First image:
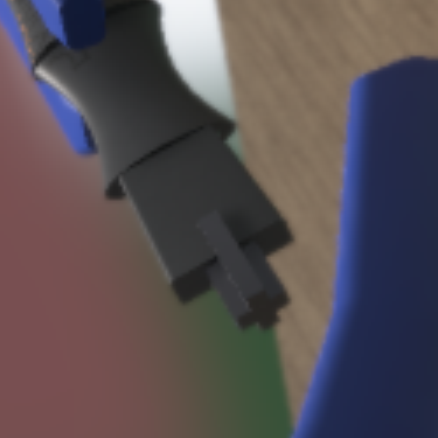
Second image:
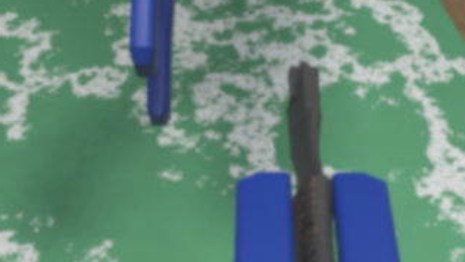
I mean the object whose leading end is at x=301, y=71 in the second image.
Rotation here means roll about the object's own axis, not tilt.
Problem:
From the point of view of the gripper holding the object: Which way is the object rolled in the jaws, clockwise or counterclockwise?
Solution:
Clockwise
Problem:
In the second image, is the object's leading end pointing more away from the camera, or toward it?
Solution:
Away
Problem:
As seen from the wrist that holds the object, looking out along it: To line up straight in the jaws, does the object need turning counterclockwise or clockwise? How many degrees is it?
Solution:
13.6 degrees counterclockwise
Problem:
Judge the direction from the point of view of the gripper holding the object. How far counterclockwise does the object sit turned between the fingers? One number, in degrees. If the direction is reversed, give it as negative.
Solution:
-13.6
